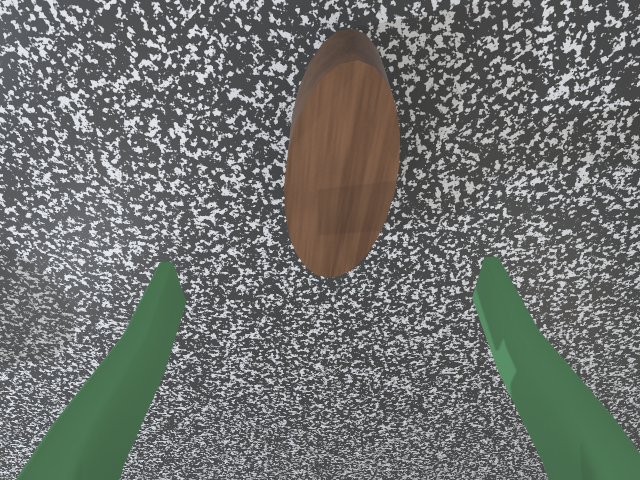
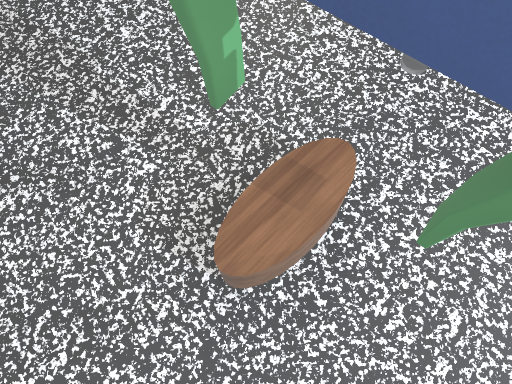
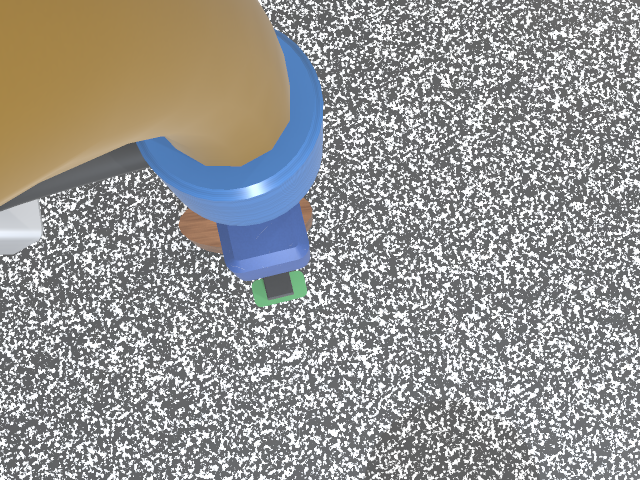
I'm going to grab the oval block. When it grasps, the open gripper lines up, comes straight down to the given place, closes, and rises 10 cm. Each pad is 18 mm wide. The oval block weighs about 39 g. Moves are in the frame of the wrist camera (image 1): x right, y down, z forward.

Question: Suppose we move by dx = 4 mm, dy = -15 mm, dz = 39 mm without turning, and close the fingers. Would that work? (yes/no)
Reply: yes

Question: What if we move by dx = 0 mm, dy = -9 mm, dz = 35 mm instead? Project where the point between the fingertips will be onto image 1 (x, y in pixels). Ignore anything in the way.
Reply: (326, 248)
